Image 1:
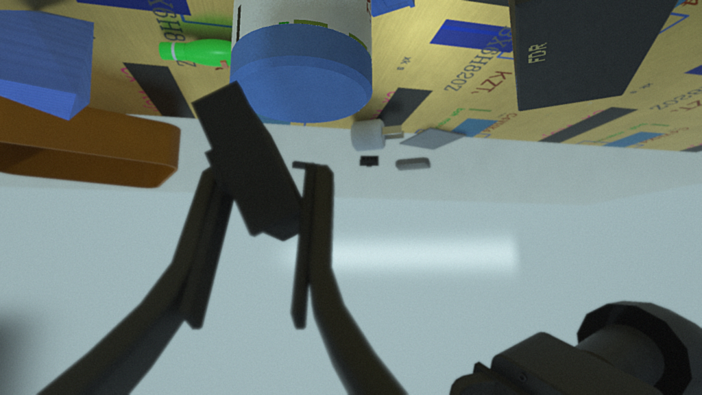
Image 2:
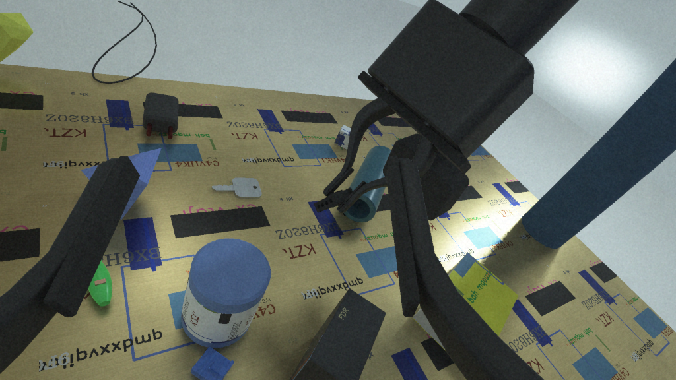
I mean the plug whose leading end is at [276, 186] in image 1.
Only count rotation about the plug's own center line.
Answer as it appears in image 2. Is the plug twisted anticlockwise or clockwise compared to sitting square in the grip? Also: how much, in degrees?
27° clockwise

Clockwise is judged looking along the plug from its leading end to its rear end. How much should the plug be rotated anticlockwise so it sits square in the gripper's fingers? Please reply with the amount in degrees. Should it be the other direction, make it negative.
27

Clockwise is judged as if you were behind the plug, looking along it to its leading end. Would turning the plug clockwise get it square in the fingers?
Yes
